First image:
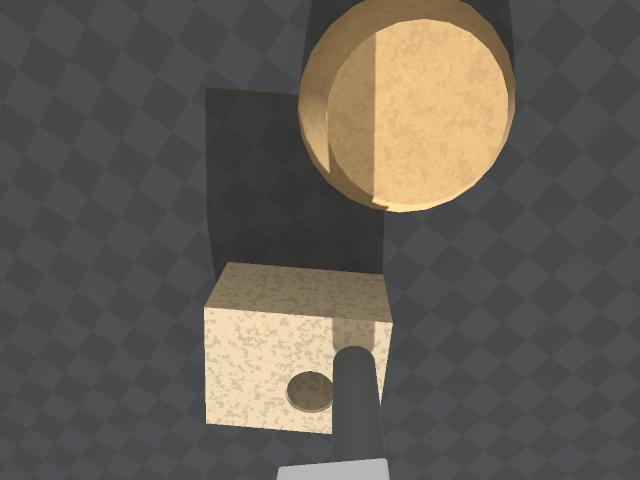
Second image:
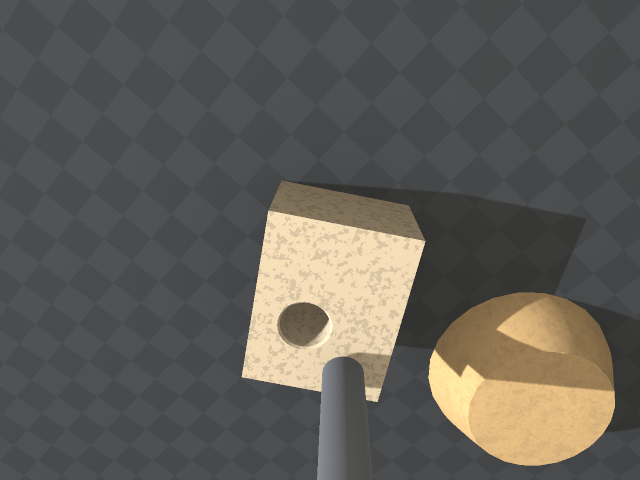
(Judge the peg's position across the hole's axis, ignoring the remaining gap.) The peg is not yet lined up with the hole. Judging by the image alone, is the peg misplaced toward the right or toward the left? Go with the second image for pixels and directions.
Toward the right
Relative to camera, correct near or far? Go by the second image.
Near
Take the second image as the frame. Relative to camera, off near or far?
Far
